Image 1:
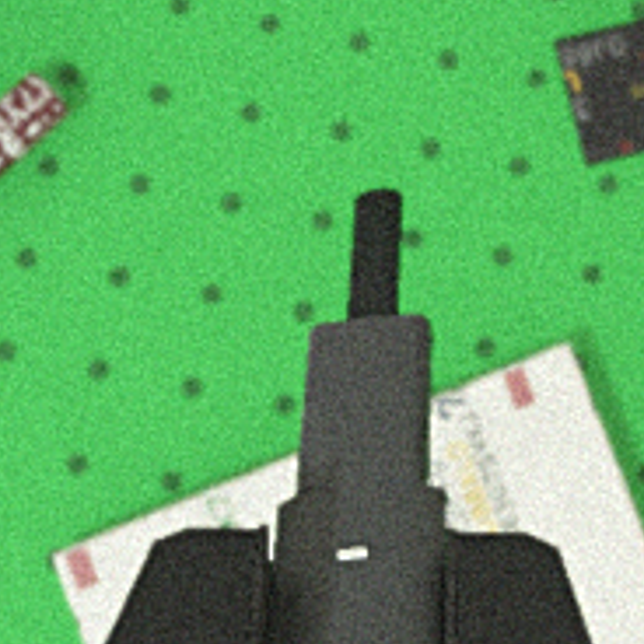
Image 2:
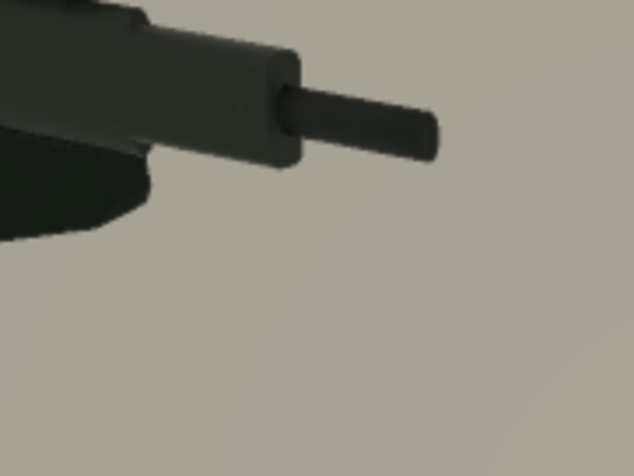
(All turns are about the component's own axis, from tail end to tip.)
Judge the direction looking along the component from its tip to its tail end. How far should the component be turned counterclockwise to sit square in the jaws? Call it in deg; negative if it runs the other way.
10
